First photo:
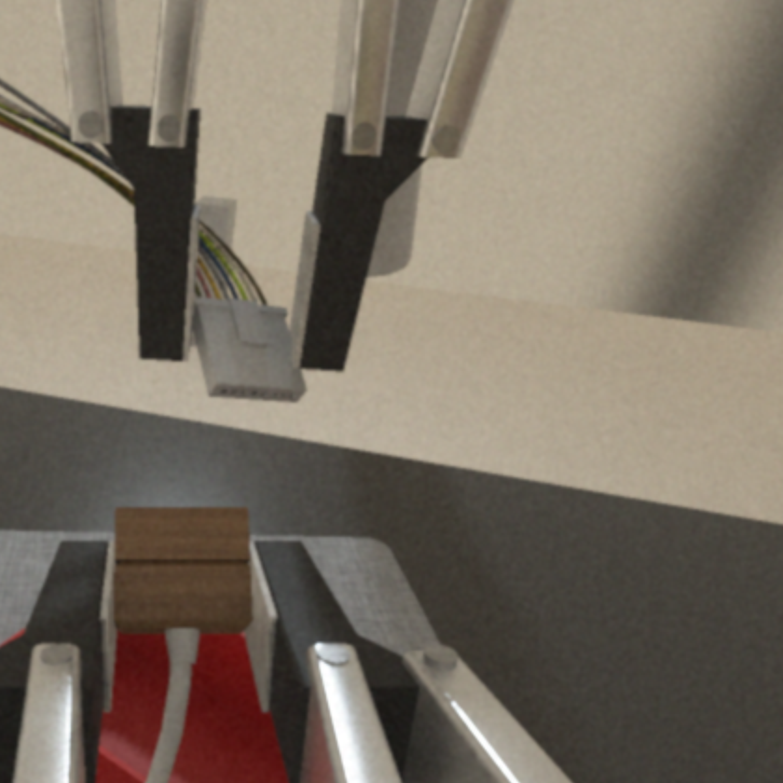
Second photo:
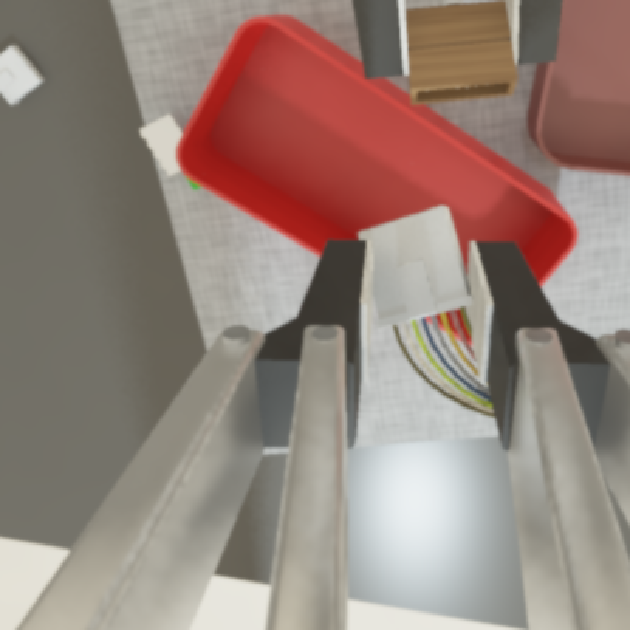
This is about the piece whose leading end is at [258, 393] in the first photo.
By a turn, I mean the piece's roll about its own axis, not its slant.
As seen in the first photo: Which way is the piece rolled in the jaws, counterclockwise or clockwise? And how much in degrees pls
Clockwise, 20°
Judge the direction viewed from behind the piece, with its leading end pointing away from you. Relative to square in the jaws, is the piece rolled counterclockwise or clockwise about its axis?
Counterclockwise
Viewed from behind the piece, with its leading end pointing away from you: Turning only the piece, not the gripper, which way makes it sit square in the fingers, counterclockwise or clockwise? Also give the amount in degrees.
Clockwise, 20°
